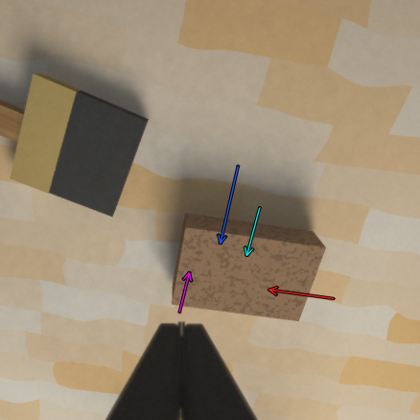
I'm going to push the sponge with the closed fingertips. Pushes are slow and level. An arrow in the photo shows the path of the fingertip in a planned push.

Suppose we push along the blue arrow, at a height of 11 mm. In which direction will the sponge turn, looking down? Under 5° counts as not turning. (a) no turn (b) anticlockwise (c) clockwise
b
